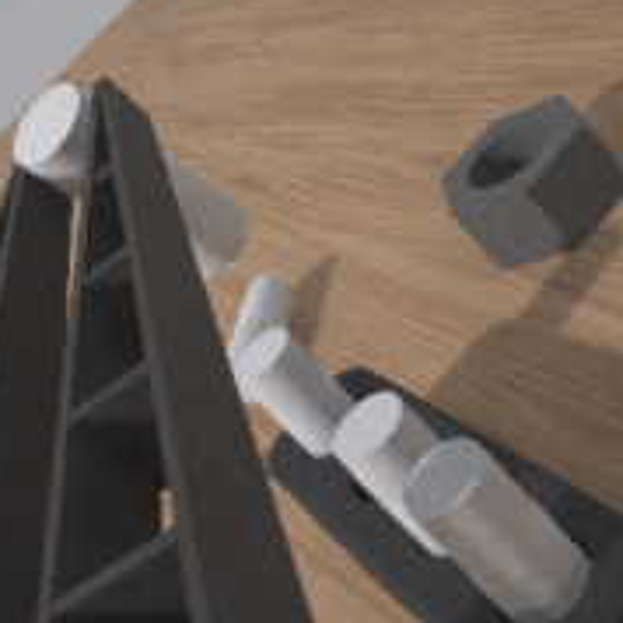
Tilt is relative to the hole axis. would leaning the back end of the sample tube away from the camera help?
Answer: yes
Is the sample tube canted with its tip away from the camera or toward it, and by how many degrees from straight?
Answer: Tip away from the camera, 21°
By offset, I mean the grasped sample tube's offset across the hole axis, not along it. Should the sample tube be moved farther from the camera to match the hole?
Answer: Yes
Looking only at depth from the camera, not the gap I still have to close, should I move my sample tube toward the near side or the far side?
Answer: Toward the far side.
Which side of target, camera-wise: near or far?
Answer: Near.
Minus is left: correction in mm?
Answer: -7 mm
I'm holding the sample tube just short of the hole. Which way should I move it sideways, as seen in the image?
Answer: Left.
